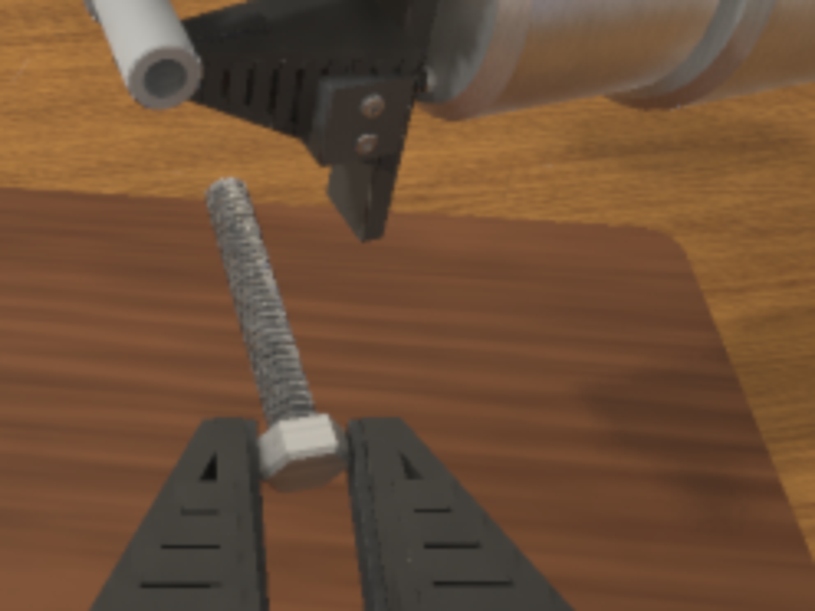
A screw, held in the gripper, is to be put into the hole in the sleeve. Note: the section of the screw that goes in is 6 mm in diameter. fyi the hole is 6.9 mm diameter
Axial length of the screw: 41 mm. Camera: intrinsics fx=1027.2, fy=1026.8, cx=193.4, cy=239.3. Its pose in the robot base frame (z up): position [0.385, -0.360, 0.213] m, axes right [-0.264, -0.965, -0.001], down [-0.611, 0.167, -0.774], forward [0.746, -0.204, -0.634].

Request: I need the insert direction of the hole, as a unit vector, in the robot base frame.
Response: [1.00, 0.00, 0.06]
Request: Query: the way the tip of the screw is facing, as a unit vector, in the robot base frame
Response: [0.98, -0.06, 0.21]
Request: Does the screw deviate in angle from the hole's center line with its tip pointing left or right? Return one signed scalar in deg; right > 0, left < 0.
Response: +6
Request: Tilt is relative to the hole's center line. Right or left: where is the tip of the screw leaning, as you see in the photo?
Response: right
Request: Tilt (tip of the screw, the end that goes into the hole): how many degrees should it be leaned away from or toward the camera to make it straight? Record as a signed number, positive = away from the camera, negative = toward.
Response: 7°
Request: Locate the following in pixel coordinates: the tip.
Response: (225, 191)
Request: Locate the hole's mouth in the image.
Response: (165, 78)
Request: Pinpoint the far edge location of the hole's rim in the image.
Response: (172, 95)
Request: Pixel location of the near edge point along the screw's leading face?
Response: (219, 179)
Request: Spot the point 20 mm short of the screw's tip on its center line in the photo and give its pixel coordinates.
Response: (261, 314)
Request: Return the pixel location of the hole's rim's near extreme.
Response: (157, 61)
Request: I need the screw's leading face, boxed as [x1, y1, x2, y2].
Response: [204, 177, 246, 206]
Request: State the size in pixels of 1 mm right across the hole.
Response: 6.6
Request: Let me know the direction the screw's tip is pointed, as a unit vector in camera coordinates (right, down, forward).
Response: [-0.20, -0.77, 0.61]
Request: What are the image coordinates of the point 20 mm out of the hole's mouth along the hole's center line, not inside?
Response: (200, 158)
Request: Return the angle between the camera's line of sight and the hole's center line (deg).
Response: 36
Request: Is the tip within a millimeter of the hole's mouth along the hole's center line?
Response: No
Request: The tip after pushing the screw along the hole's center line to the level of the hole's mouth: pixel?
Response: (173, 77)
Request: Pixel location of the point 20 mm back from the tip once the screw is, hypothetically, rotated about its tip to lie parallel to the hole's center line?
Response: (273, 296)
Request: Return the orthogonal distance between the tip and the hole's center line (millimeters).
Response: 1
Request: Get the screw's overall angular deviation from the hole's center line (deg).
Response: 9
